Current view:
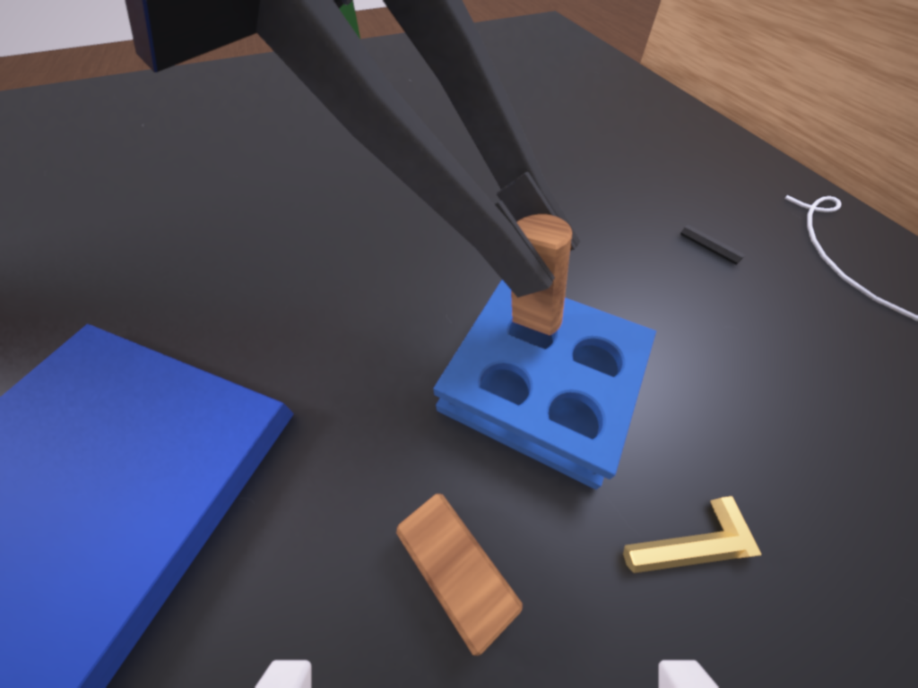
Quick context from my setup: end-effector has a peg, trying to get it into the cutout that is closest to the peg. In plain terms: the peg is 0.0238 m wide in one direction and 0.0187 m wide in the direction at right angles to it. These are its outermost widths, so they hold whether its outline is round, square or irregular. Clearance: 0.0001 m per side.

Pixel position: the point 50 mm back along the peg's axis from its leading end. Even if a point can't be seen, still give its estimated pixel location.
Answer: (539, 232)
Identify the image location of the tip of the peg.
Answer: (536, 320)
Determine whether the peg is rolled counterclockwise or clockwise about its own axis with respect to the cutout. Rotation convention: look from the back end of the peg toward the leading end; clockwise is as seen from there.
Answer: Clockwise
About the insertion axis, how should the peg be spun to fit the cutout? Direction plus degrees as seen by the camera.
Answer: CCW 5°
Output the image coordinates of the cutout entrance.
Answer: (532, 331)
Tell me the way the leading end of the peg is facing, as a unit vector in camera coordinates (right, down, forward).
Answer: [0.14, 0.62, 0.77]
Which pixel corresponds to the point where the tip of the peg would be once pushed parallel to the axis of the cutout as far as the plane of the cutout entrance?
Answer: (533, 333)
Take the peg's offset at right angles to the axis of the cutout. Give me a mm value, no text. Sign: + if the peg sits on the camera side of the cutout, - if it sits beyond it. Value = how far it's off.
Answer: 1
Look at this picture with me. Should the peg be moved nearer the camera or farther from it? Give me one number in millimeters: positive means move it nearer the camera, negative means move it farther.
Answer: -1 mm
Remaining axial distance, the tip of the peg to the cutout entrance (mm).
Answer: 11 mm
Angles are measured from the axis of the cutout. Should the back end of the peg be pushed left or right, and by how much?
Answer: Right, 9°
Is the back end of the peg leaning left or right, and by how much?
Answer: Left, 9°
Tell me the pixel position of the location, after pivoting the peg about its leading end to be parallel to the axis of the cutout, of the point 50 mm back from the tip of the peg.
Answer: (558, 238)
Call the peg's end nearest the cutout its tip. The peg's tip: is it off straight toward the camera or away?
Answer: Toward, by 2°.
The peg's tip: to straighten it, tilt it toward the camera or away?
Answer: Away, by 2°.
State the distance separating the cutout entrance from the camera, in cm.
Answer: 19.2 cm
